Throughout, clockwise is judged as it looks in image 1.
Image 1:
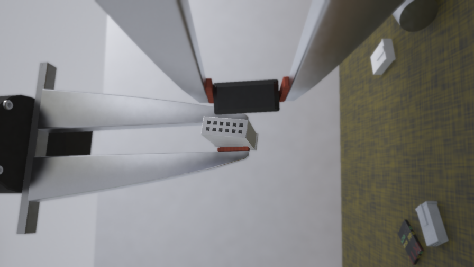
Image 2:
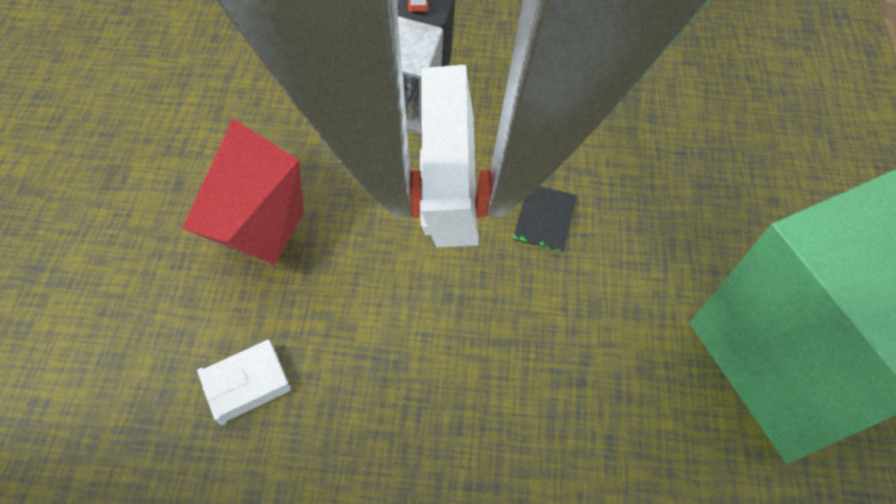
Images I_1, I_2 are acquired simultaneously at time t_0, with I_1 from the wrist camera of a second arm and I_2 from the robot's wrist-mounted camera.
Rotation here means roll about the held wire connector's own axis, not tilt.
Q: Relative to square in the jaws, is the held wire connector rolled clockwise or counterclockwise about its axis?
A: clockwise
